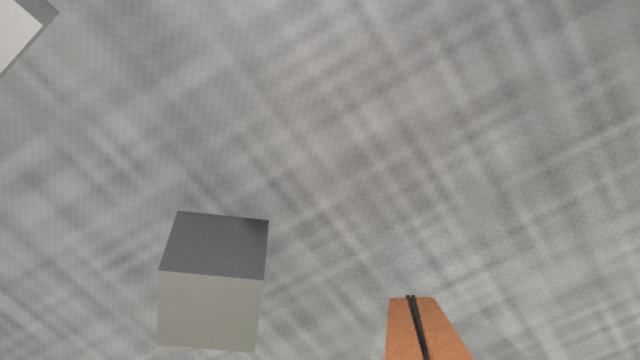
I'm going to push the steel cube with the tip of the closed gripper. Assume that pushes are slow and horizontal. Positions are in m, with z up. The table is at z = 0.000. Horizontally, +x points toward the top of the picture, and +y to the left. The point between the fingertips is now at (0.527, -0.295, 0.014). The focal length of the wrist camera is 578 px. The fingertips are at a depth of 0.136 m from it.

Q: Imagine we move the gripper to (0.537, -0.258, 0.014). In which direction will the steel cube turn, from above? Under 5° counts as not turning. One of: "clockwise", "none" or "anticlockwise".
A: anticlockwise
